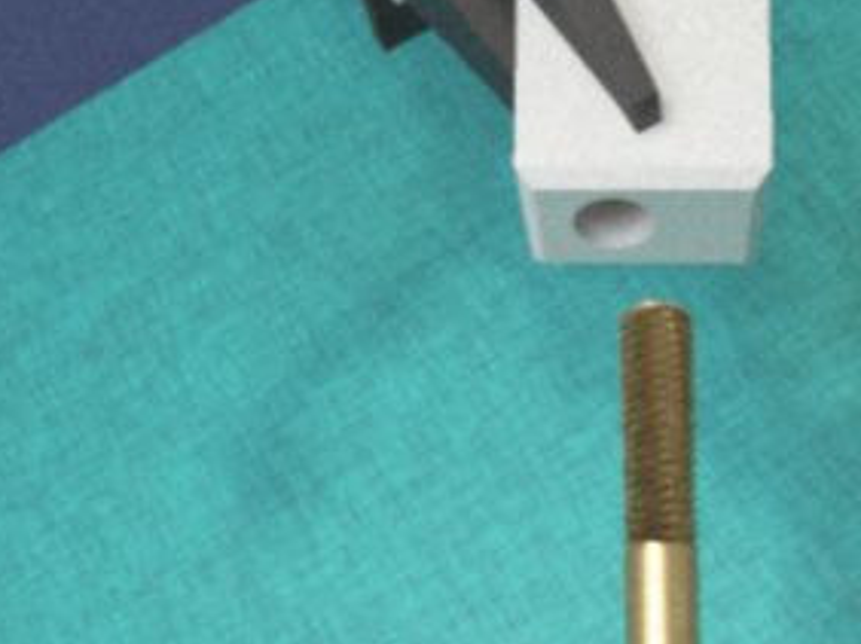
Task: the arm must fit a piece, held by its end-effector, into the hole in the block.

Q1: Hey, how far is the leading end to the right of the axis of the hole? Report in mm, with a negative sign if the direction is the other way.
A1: 6.7

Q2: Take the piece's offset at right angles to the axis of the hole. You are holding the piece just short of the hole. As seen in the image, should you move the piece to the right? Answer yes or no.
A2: No

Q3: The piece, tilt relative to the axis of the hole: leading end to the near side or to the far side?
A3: Near side

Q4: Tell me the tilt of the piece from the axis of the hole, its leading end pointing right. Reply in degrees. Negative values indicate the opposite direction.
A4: -1

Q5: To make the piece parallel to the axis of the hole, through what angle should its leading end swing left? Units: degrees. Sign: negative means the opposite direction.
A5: -1

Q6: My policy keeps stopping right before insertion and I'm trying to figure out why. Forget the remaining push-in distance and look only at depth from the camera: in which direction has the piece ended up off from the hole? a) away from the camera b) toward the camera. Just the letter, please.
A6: b

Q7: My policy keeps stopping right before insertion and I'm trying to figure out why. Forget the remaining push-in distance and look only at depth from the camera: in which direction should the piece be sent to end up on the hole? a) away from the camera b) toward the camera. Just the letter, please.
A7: a

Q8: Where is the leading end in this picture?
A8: (656, 318)

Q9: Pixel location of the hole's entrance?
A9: (614, 223)

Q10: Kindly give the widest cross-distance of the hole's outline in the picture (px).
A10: 83 px

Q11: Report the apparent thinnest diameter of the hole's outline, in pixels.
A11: 48 px

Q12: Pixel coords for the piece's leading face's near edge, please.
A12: (657, 301)

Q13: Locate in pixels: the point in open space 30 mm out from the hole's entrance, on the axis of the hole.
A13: (613, 401)

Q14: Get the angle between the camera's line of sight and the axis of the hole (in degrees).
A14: 57 degrees

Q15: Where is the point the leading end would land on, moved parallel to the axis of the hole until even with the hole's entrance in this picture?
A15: (656, 216)

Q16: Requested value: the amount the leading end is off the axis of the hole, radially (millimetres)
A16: 7.0 mm
